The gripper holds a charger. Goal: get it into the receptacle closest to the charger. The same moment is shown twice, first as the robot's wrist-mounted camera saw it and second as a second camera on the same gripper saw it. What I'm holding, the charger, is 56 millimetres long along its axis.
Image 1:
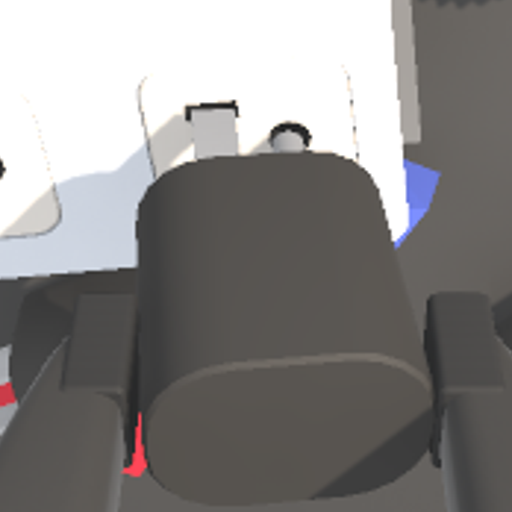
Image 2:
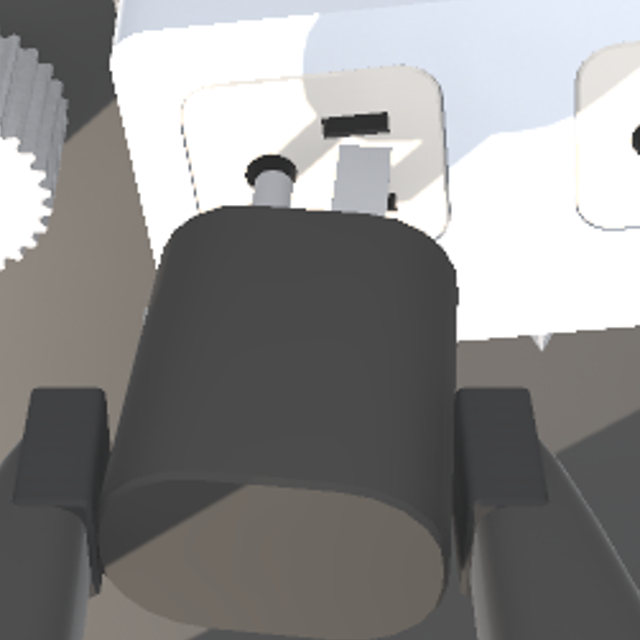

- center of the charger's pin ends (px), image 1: (248, 144)
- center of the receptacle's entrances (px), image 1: (251, 142)
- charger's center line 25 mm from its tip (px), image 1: (264, 256)
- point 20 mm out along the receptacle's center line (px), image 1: (247, 229)
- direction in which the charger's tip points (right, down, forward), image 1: [-0.11, -0.56, 0.82]
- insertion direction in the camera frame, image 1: [0.00, -0.57, 0.82]
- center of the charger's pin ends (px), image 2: (322, 186)
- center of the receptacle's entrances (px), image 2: (318, 170)
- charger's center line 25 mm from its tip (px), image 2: (301, 331)
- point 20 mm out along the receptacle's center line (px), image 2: (322, 281)
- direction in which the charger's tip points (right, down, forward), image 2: [0.11, -0.62, 0.78]
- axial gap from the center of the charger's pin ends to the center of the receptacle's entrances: 1.9 mm
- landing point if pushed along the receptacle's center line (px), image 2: (321, 176)
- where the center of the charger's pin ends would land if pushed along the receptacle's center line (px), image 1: (248, 137)
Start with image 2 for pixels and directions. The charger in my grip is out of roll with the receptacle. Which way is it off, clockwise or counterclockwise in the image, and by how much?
Clockwise, by 7°.
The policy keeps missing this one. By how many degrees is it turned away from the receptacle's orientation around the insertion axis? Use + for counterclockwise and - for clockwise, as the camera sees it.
-7°
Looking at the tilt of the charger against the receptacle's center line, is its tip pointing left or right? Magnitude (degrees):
7 deg right
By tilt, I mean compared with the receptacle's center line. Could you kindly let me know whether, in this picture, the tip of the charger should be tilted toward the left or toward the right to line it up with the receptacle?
The tip should be tilted toward the left.
